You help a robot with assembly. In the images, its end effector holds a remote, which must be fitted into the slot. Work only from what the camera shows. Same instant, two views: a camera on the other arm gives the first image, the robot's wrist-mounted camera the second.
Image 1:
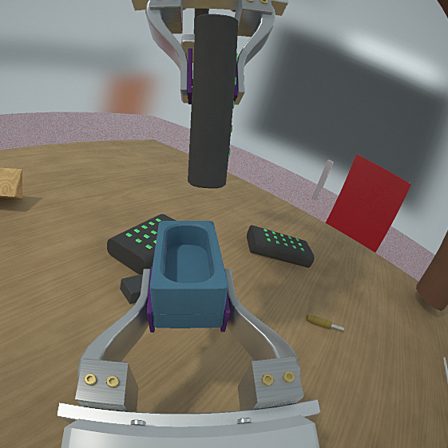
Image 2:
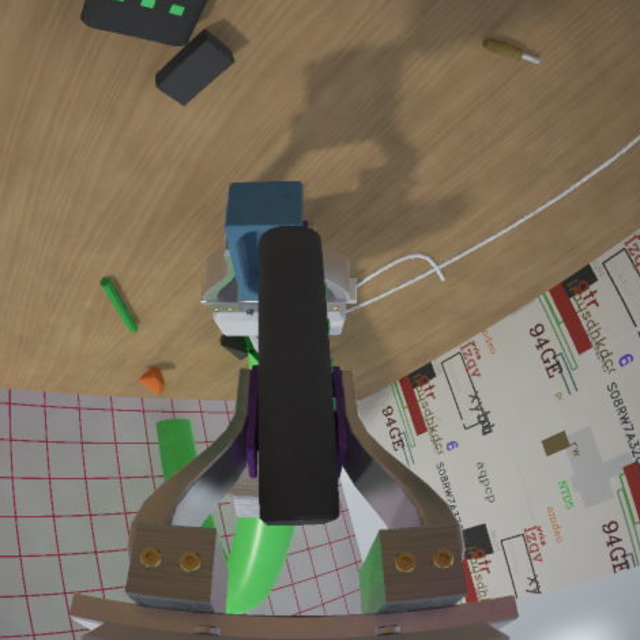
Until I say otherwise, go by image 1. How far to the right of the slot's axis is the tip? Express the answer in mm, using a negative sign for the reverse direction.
8.2
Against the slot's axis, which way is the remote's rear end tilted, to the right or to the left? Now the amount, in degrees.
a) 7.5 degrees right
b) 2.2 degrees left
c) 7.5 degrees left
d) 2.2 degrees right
d
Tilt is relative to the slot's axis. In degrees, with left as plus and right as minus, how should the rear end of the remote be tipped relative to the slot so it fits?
+2.2°
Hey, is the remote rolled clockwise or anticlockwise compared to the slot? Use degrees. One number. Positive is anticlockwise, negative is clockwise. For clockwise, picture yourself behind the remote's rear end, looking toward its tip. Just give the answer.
-2.8
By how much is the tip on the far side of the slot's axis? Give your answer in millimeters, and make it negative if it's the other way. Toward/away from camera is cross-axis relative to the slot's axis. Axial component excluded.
38.3
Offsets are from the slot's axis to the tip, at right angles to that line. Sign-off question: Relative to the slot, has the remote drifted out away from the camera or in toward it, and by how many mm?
Out away from the camera, 38.3 mm
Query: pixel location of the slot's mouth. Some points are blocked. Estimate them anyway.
[187, 248]
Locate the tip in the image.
[205, 174]
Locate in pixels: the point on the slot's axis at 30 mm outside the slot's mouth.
[188, 188]
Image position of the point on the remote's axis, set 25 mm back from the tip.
[208, 131]
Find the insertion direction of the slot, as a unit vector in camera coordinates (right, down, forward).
[0.00, 0.88, 0.48]
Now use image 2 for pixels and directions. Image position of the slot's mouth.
[268, 267]
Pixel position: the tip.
[289, 267]
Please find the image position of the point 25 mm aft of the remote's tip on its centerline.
[291, 333]
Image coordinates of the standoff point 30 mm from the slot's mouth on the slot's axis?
[265, 328]
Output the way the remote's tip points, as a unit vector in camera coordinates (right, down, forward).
[-0.02, -0.87, 0.49]
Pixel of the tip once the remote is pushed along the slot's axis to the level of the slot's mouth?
[289, 211]
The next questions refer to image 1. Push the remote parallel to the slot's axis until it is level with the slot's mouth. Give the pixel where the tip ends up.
[204, 214]
